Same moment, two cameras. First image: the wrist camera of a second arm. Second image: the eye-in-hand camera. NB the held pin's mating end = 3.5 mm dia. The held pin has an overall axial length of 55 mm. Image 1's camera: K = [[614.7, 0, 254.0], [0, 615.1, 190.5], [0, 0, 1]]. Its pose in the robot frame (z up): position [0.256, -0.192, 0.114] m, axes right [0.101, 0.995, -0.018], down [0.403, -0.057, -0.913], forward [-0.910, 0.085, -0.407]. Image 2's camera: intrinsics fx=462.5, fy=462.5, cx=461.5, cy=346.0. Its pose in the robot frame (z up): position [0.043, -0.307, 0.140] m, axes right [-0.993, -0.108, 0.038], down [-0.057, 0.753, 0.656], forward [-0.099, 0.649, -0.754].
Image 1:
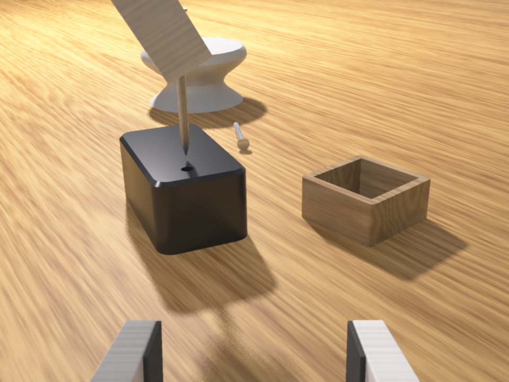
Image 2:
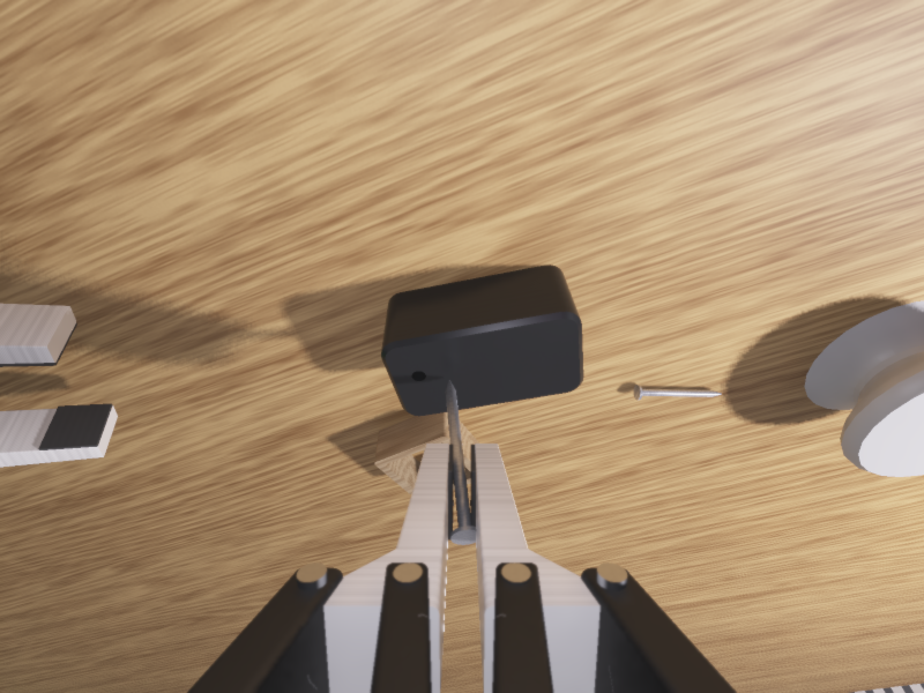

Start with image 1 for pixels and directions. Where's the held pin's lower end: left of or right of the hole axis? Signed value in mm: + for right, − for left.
-0.1

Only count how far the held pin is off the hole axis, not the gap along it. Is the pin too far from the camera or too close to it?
Too far from the camera, by 10.3 mm.

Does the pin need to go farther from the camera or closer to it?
Closer to the camera, by 10.3 mm.

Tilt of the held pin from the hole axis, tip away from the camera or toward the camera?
toward

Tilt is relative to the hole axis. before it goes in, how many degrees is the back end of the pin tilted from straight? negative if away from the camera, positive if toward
-3°
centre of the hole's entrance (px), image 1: (187, 169)
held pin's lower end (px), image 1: (186, 155)
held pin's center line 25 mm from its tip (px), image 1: (181, 91)
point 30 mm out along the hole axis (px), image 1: (181, 90)
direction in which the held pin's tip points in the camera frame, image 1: [0.02, 0.94, 0.35]
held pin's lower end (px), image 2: (449, 380)
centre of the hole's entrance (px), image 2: (418, 376)
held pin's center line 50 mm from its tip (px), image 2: (464, 520)
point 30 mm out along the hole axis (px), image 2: (415, 449)
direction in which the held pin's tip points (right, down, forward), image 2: [-0.10, -0.66, 0.75]
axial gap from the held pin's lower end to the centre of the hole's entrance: 1.6 mm
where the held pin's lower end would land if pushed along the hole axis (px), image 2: (449, 377)
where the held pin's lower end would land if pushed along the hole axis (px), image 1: (186, 159)

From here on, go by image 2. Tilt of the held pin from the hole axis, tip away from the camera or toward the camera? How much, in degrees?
0°
